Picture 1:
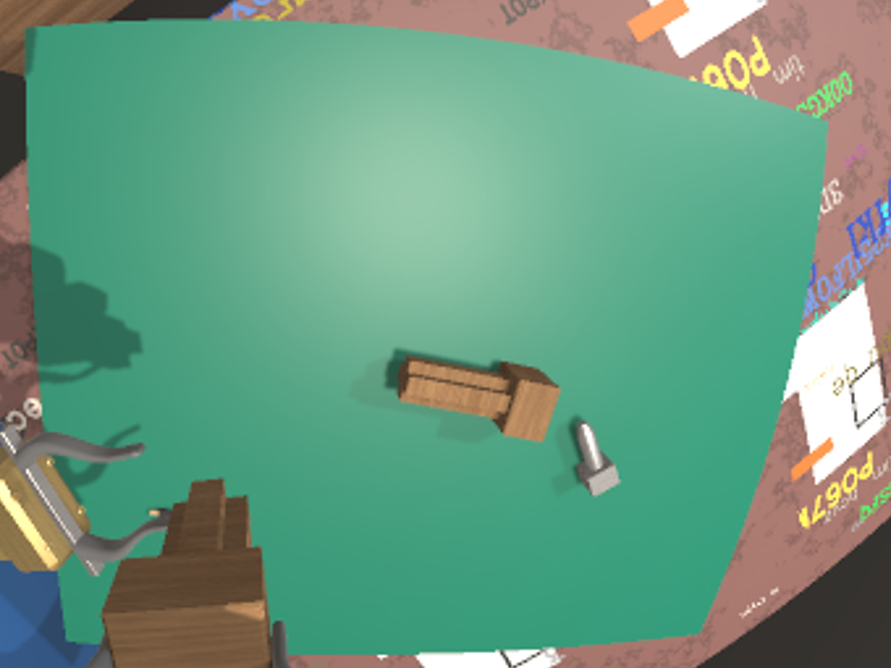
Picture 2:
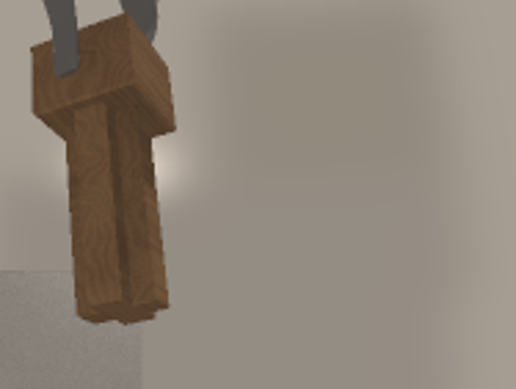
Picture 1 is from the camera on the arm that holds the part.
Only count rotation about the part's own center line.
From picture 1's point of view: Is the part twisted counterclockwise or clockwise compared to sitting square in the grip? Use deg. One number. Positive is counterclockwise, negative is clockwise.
8
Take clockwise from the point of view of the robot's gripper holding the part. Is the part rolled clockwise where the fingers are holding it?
no
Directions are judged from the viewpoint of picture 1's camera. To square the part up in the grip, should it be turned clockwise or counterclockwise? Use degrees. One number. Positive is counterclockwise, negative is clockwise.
-8
